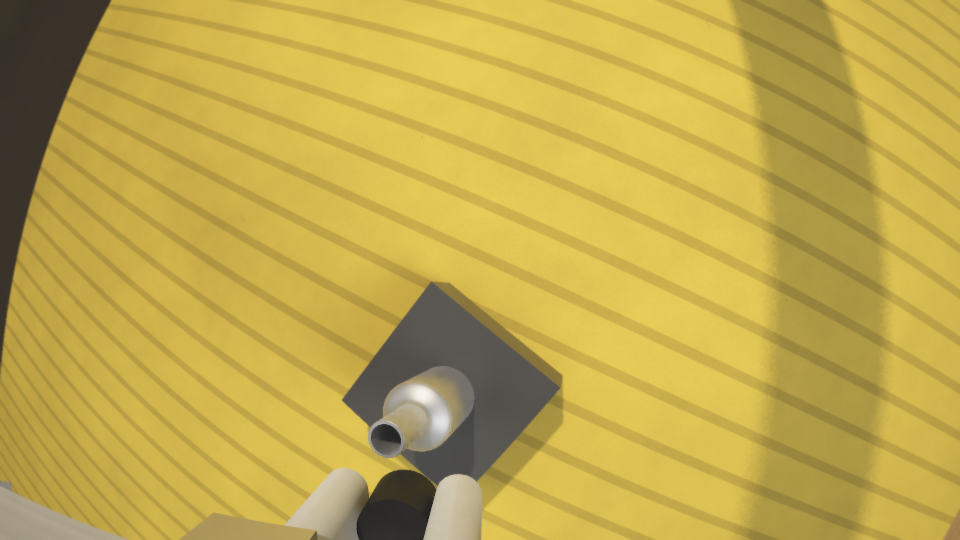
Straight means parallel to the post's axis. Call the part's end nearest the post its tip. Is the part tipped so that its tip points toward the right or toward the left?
Its tip points toward the left.
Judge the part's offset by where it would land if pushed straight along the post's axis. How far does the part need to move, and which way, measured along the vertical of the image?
14.9 mm toward the top
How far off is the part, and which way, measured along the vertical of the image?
14.9 mm toward the bottom
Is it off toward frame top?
No
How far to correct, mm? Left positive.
5.6 mm
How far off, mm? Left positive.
-5.6 mm
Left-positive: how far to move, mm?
5.6 mm
